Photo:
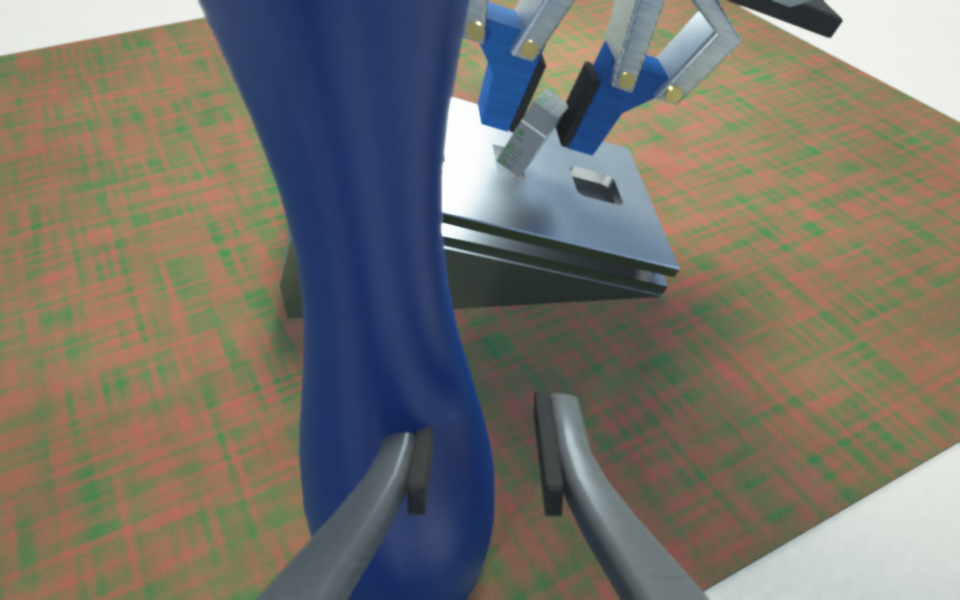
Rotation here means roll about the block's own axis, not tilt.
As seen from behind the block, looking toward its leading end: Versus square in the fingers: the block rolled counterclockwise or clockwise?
Clockwise
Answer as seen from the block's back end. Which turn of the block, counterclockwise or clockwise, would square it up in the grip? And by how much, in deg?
27 degrees counterclockwise
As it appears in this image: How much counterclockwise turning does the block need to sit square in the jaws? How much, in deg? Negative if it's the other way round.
27
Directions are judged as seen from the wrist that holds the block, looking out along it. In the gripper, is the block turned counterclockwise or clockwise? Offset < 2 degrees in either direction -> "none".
Clockwise
